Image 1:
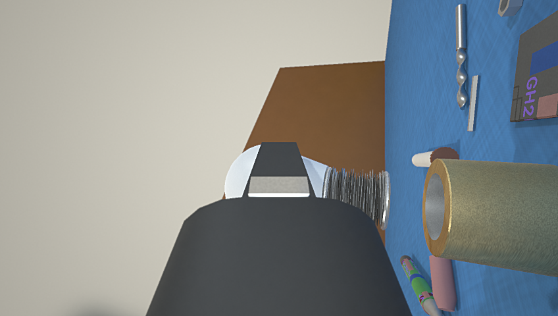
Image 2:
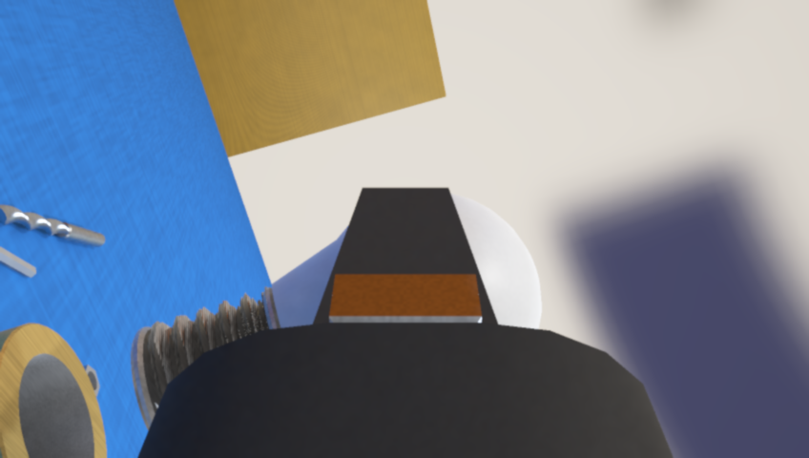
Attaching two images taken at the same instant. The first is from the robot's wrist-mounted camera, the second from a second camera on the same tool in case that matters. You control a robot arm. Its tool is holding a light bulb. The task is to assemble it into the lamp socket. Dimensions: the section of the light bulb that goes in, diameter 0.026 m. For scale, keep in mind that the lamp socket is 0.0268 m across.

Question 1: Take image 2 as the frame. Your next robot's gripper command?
It's lined up and straight, so slide it straight in.
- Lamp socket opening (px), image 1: (433, 206)
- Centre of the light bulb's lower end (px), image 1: (387, 200)
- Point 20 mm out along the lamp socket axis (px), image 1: (380, 200)
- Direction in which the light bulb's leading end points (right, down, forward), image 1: [0.94, 0.06, -0.33]
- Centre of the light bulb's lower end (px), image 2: (157, 393)
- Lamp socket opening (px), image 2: (60, 424)
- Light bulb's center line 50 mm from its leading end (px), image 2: (408, 307)
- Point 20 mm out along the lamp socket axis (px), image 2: (170, 387)
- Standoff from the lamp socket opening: 17.4 mm
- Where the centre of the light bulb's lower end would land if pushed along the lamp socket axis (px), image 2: (60, 425)
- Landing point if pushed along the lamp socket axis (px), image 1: (433, 205)
